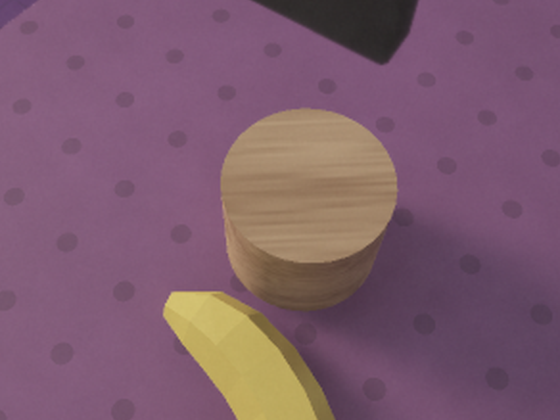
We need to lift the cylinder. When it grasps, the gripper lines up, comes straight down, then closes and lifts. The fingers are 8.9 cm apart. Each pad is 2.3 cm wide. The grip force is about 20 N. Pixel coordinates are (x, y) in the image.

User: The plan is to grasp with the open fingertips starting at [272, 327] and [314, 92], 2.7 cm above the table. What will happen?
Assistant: It's held firmly, and lifts cleanly.
